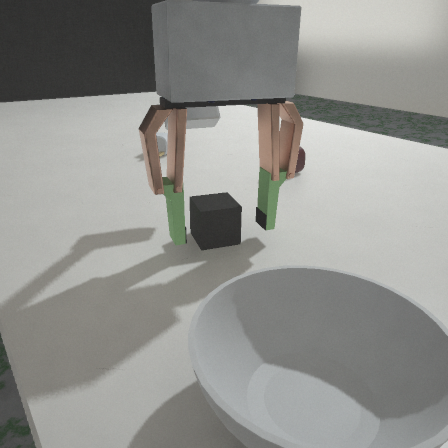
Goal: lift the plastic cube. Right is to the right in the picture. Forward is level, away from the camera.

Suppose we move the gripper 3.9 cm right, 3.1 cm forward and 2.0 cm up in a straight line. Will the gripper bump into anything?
Yes.
